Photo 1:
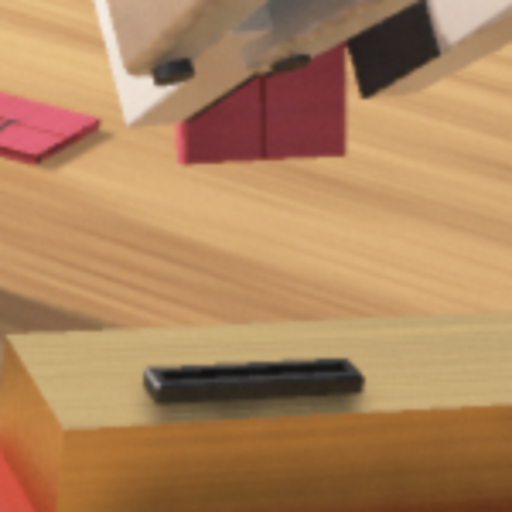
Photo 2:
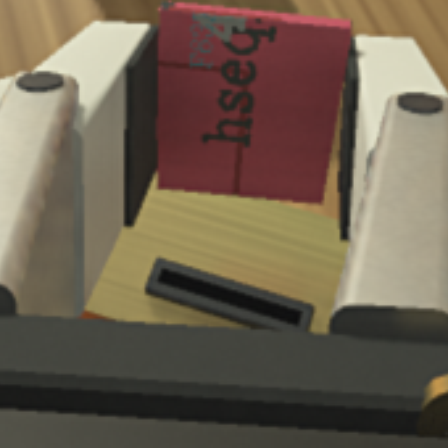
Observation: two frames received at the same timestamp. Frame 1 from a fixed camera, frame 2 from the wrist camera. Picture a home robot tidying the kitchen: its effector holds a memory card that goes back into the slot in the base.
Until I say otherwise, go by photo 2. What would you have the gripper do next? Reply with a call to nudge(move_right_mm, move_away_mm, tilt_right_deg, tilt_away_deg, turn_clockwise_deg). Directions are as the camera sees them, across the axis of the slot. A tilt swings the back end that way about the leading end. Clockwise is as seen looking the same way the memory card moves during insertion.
nudge(-3.3, -6.2, -7, -17, 13)
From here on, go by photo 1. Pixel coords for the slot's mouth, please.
(255, 371)
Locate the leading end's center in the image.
(263, 160)
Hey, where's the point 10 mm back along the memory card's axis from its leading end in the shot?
(262, 79)
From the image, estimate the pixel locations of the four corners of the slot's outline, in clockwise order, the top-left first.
(160, 371), (342, 362), (349, 371), (166, 380)
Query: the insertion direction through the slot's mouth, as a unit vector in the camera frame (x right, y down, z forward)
[-0.07, 0.90, 0.42]
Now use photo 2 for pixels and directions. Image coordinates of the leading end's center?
(240, 192)
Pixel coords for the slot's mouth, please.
(228, 296)
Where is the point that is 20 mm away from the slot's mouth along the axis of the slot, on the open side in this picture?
(223, 251)
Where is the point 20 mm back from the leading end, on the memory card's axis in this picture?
(249, 87)
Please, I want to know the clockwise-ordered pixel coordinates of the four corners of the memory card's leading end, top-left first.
(158, 179), (322, 194), (322, 206), (156, 190)
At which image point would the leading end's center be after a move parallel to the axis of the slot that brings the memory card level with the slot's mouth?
(245, 256)
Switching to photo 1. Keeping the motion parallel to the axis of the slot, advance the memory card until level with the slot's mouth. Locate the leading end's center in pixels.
(239, 347)
